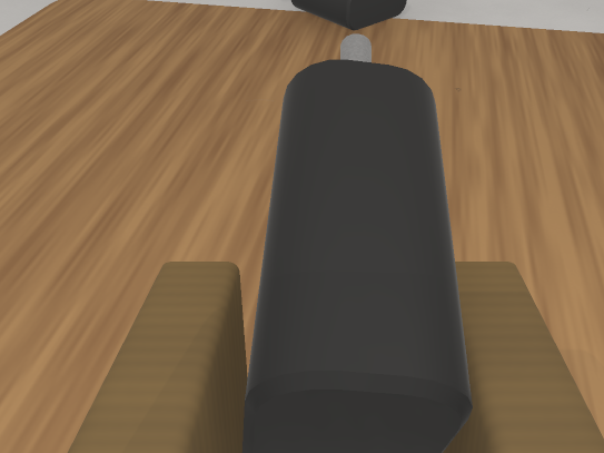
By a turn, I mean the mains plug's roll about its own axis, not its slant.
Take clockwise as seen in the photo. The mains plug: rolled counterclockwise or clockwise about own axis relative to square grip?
Clockwise

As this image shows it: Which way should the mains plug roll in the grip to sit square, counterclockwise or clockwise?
Counterclockwise
